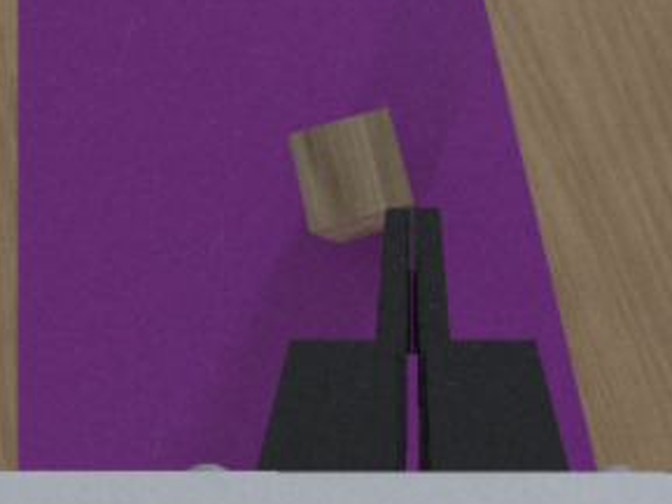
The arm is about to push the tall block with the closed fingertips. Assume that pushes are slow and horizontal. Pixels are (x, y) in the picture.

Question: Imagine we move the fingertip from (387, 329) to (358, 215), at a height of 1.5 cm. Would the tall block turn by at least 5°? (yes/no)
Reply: yes

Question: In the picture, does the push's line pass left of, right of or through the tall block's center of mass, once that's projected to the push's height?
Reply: Left of it

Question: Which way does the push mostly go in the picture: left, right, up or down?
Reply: up
